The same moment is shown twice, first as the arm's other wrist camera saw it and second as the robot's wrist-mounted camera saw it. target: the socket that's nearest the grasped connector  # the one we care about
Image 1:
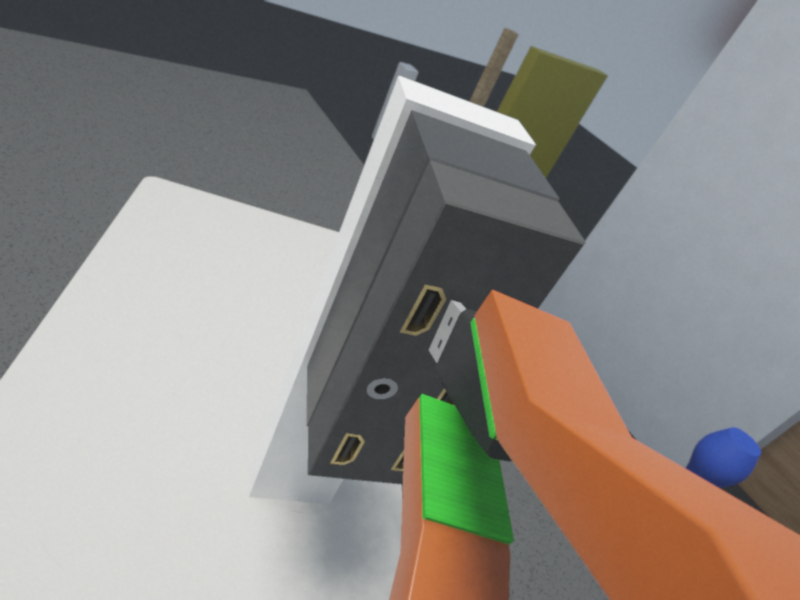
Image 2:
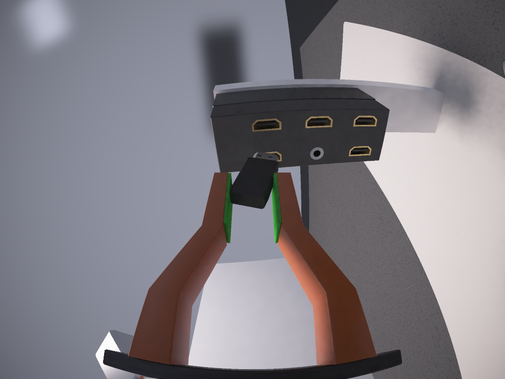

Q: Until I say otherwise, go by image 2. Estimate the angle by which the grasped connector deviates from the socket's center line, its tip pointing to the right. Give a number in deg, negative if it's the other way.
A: 18
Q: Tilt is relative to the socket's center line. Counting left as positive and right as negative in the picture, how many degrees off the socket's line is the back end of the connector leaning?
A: 18°
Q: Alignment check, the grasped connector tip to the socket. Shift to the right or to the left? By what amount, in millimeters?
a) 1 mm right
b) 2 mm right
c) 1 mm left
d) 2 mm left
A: a
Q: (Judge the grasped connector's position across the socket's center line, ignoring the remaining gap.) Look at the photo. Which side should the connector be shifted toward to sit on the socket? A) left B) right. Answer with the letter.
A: B
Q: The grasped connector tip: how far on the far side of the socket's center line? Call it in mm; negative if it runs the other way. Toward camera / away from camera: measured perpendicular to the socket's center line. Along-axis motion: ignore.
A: -5
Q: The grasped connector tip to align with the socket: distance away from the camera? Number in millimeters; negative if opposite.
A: 5
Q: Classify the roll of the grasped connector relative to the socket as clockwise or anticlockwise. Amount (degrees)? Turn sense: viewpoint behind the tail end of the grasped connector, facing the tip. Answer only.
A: 4° clockwise
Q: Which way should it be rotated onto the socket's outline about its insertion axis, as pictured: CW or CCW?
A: CCW
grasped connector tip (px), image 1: (447, 327)
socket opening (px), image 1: (424, 312)
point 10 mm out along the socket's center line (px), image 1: (431, 339)
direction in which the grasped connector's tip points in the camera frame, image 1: [-0.24, -0.38, 0.89]
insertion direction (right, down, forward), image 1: [-0.12, -0.65, 0.75]
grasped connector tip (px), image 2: (266, 156)
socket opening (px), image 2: (268, 157)
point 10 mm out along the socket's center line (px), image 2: (270, 166)
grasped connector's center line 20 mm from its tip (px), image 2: (257, 175)
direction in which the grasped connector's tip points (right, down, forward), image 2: [0.27, -0.61, 0.75]
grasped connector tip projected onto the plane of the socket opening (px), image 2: (265, 151)
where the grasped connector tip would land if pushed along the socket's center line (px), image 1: (442, 311)
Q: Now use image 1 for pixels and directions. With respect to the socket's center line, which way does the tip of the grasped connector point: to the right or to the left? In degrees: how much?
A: 11° left
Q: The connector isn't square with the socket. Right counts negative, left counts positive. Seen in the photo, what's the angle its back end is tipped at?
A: -11°
